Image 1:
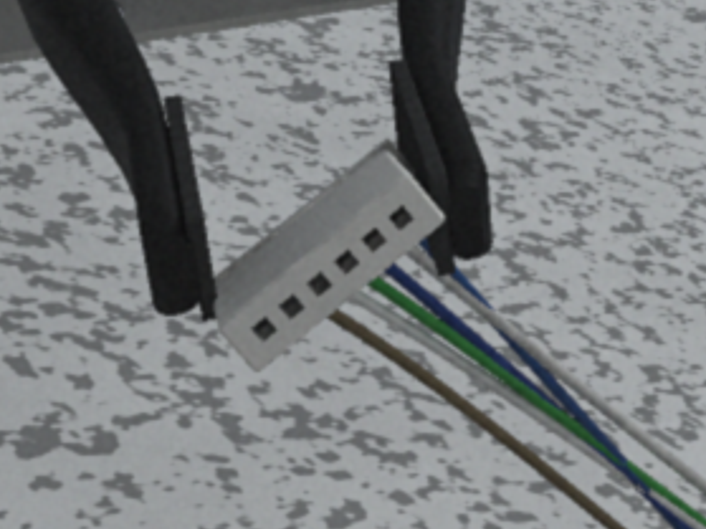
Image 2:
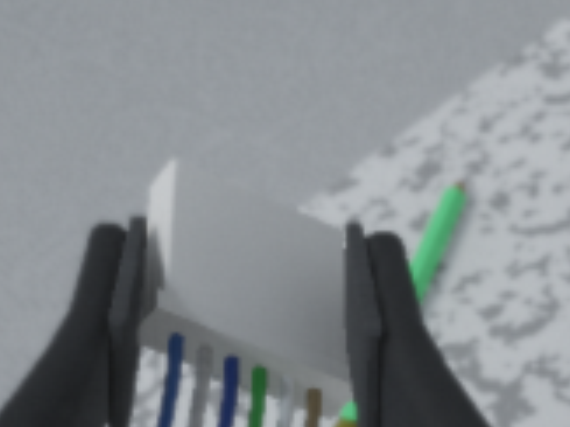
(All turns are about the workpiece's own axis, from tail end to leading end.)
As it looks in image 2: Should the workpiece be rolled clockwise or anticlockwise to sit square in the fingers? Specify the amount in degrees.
30° anticlockwise

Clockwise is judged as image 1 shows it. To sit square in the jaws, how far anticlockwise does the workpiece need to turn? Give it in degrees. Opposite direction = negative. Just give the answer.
-30

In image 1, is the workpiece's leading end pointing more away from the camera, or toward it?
Toward

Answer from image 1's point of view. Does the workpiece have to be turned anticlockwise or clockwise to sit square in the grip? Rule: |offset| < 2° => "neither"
Clockwise

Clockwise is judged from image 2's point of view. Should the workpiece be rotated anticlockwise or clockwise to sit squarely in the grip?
Anticlockwise
